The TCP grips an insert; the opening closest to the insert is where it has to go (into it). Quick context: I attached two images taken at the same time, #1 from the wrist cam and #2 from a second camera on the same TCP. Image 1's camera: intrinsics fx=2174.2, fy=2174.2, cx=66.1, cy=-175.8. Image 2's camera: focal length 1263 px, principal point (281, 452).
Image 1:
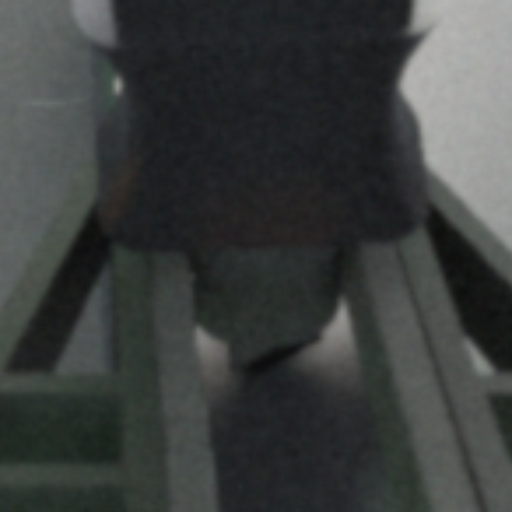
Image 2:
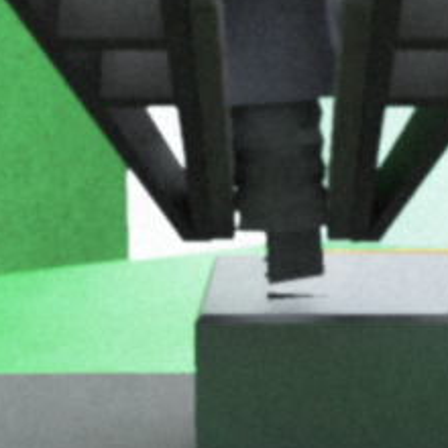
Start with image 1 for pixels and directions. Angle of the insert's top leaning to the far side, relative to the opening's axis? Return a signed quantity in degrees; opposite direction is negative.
-4
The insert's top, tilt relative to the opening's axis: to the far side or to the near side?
near side
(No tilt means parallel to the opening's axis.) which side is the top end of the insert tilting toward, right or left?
left
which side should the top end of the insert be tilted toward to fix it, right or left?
right
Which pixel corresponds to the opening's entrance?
(260, 338)
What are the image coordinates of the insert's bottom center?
(262, 321)
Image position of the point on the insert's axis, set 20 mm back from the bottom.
(259, 137)
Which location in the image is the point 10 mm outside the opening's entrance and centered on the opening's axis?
(271, 244)
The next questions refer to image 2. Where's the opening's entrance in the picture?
(287, 295)
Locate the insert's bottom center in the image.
(287, 278)
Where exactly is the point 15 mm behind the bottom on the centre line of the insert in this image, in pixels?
(275, 121)
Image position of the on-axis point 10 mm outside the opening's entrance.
(287, 192)
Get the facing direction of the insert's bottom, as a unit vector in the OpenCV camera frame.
[0.07, 0.95, 0.29]
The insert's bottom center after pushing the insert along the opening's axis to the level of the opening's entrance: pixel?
(287, 295)
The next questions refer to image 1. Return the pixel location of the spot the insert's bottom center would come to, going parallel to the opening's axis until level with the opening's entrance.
(260, 336)
